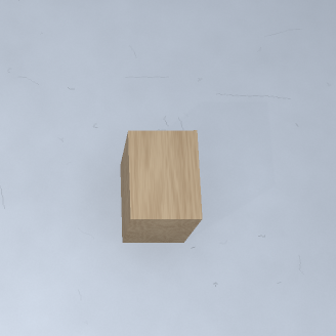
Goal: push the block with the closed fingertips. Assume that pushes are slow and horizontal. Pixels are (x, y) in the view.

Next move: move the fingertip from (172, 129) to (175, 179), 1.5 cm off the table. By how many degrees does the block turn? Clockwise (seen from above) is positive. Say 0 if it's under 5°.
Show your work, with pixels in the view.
In the view, it goes mostly down.
The center of mass is at (157, 189). Projected to the push's height, it's at (154, 196).
The push's line passes right of the center of mass.
Pushing down, right of the center of mass, turns it clockwise.
Answer: 14
